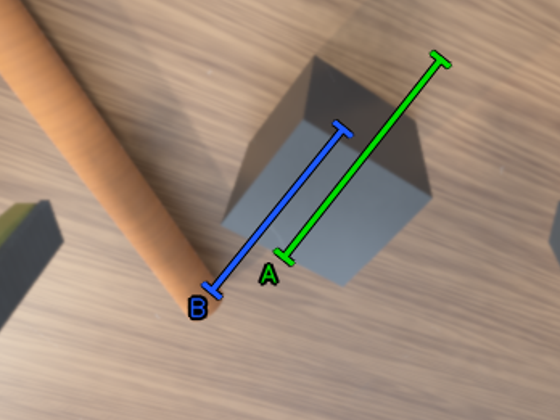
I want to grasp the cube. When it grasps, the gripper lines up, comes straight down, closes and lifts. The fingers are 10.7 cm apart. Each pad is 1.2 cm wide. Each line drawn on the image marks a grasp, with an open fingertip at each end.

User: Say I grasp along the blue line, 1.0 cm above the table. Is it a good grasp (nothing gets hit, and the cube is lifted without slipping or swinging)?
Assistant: No
